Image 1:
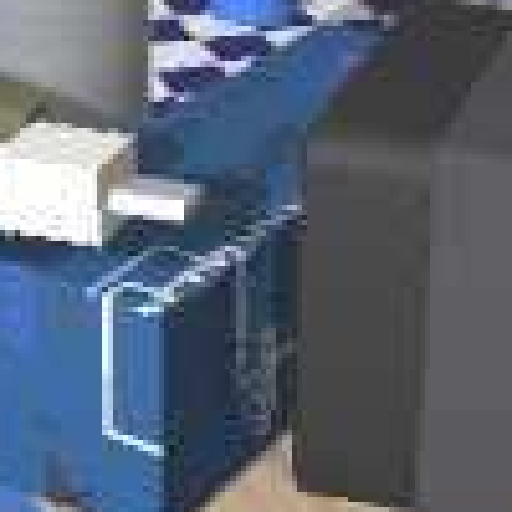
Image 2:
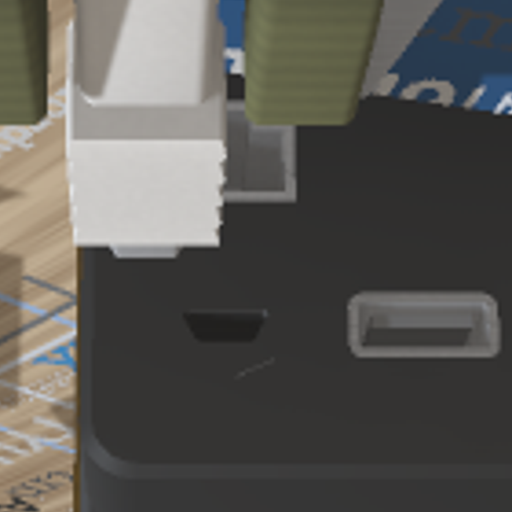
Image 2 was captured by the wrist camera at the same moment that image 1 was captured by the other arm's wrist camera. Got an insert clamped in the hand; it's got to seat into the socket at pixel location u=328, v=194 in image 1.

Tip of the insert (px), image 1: (193, 202)
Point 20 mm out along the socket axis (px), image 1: (180, 172)
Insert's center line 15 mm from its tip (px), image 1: (81, 184)
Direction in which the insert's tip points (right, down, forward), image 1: [0.98, 0.13, -0.15]
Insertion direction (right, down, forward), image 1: [0.98, 0.13, -0.15]
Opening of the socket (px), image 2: (226, 325)
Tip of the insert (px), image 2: (146, 245)
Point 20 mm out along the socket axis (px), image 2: (237, 218)
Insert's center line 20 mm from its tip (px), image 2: (146, 112)
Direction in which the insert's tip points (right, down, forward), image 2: [0.00, 0.30, 0.95]
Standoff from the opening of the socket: 15.4 mm
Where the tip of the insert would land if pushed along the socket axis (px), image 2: (146, 325)
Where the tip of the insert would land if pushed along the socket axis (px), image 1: (310, 219)

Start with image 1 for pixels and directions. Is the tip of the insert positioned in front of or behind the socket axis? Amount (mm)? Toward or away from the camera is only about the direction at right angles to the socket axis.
6.7 mm in front

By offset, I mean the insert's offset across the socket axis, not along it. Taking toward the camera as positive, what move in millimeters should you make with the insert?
-6.7 mm

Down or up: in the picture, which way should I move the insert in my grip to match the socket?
up

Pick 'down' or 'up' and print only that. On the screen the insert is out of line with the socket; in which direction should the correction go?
up

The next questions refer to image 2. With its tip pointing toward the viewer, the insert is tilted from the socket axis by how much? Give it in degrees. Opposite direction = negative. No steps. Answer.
0
